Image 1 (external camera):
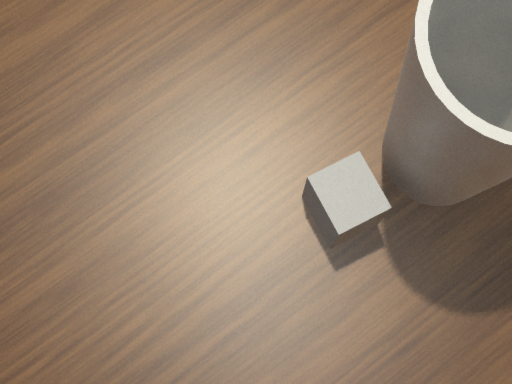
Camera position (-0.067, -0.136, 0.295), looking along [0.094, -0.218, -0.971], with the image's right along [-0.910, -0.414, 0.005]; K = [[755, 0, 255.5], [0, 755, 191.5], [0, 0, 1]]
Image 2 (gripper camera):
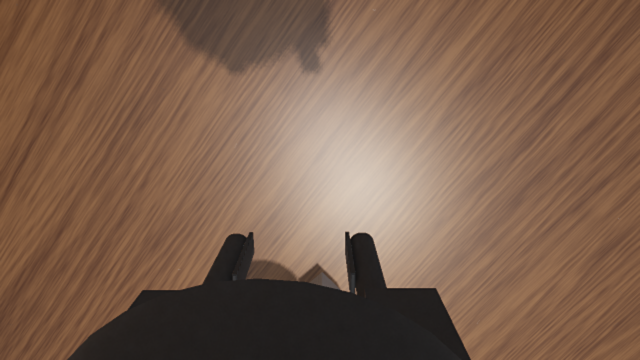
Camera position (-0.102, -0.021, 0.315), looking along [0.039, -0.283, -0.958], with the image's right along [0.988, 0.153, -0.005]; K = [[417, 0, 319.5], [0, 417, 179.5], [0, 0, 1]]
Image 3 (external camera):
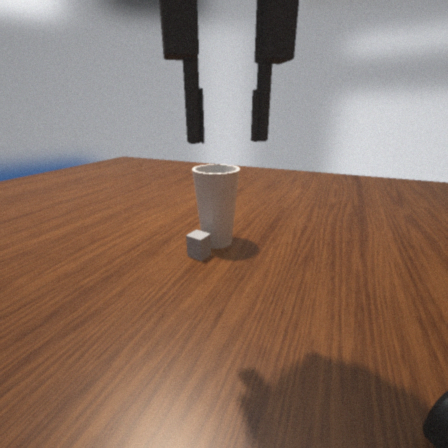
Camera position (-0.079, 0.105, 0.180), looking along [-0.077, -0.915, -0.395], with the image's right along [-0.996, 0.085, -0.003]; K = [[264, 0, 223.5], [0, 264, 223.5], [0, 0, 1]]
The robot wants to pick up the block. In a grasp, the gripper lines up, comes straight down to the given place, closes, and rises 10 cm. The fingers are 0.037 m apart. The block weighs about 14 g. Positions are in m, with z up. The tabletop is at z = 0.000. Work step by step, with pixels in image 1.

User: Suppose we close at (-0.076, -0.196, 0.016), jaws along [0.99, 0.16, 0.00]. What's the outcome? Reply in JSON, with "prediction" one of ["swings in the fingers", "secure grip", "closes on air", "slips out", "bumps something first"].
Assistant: Open fingertips: (292, 224) and (388, 249)
Their height above the table: 0.016 m
Way in: clear.
The fingers overlap it by 0.015 m from their tips.
They meet a corner or a slope.
That's too steep for friction to hold.
Answer: {"prediction": "slips out"}
